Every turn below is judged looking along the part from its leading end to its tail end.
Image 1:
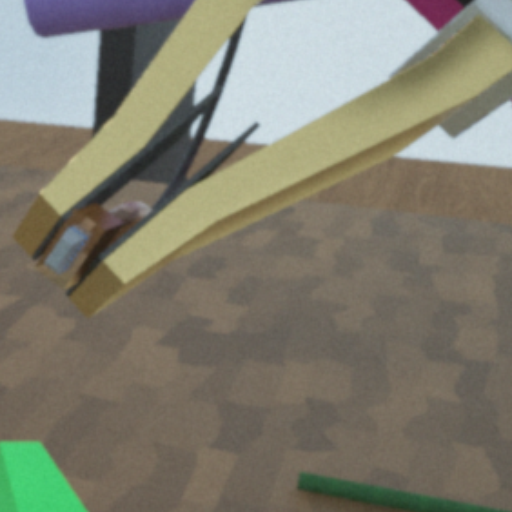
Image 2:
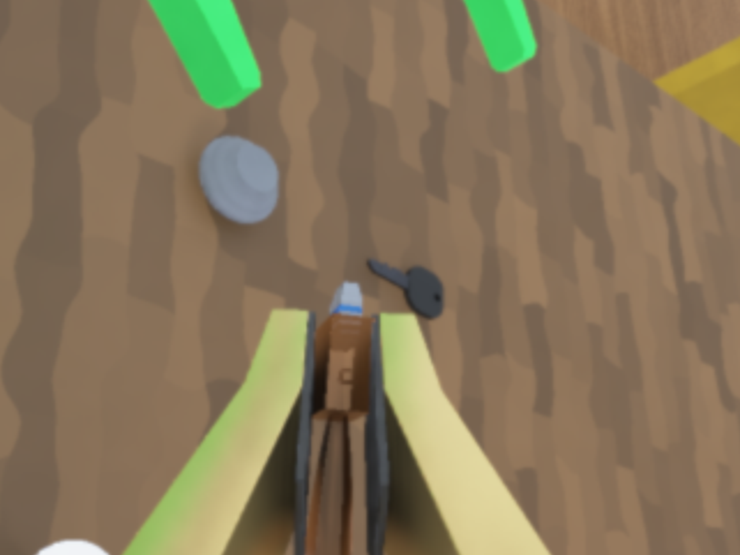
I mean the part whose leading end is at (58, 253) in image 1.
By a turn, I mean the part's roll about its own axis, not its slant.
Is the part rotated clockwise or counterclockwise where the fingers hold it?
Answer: Counterclockwise
